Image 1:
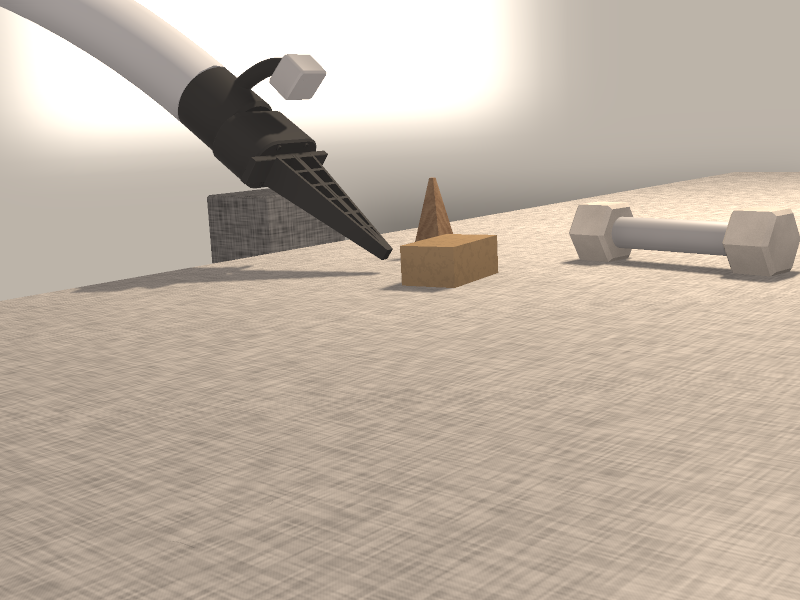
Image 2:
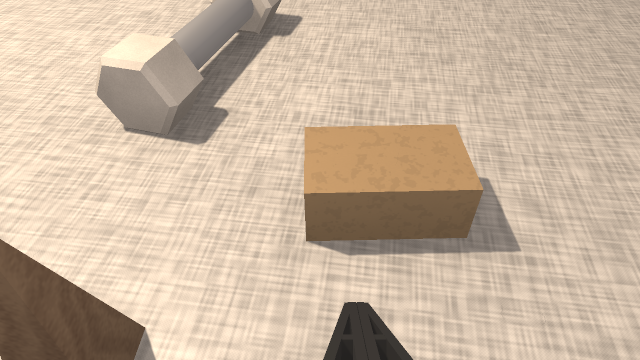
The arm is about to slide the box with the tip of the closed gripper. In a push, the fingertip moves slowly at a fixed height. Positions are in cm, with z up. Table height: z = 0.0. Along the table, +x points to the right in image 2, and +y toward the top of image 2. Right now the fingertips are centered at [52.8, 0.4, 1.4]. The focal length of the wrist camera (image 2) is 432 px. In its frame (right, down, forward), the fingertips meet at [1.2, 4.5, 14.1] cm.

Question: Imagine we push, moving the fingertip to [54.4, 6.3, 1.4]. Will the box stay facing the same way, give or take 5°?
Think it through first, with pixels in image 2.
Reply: The push goes from [356, 316] to [385, 191].
In image 2, it goes mostly up.
The center of mass is at [383, 180].
The push's line passes through the center of mass.
Pushing up, through the center of mass, slides it with almost no turn.
Answer: Yes

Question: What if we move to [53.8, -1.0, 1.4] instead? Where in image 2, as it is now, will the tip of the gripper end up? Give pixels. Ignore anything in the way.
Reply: [389, 357]
